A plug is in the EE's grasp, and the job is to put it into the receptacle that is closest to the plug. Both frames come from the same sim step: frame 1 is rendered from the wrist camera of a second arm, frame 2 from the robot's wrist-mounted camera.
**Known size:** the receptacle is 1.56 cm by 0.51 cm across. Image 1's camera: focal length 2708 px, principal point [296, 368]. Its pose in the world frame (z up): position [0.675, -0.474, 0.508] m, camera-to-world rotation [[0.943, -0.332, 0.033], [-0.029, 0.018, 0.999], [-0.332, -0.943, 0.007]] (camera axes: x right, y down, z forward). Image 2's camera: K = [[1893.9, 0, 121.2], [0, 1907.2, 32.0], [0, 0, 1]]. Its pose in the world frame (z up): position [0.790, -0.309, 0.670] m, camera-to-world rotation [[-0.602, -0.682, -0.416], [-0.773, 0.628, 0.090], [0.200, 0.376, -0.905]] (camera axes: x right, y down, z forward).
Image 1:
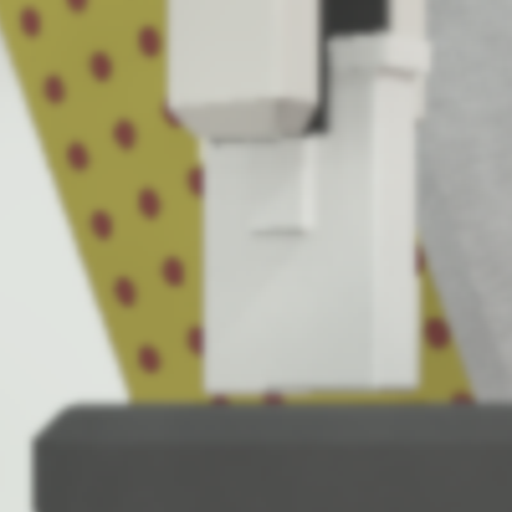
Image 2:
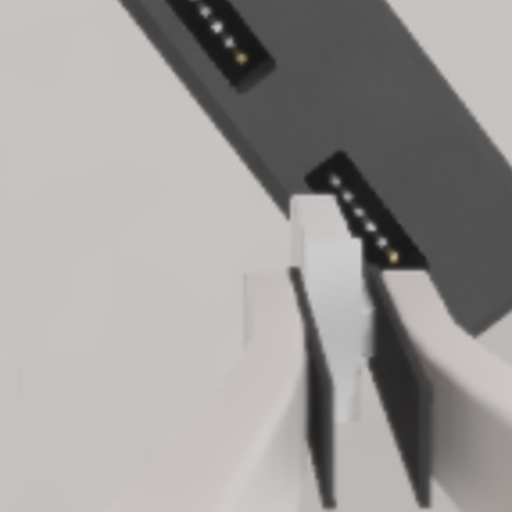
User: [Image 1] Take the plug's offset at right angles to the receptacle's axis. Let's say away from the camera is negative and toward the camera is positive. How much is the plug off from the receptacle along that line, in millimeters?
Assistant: -7 mm

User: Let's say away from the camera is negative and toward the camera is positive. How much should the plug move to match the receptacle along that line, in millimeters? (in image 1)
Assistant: +7 mm

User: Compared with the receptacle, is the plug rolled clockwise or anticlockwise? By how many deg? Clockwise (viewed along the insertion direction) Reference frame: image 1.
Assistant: 37 deg clockwise

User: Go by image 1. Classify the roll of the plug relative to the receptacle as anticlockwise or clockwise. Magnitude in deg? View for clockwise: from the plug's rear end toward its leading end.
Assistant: 37 deg clockwise

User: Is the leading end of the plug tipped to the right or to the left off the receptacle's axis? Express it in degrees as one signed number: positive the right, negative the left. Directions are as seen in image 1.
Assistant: 0

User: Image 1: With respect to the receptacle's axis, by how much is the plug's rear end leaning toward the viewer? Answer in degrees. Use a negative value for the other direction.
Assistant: -3
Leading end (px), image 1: [308, 392]
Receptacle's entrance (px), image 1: [309, 403]
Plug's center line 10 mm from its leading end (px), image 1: [308, 244]
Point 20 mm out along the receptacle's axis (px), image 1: [309, 94]
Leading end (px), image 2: [311, 267]
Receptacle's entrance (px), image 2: [367, 222]
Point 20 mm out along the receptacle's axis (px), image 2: [400, 266]
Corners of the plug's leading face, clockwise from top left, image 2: [290, 194], [334, 194], [333, 338], [289, 338]
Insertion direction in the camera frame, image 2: [-0.02, -0.10, 0.99]
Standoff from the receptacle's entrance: 0 mm
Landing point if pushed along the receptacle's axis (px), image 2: [311, 266]
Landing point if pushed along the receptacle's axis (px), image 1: [308, 399]

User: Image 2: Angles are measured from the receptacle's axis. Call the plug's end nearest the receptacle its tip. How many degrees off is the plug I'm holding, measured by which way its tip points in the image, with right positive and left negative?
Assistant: 2°
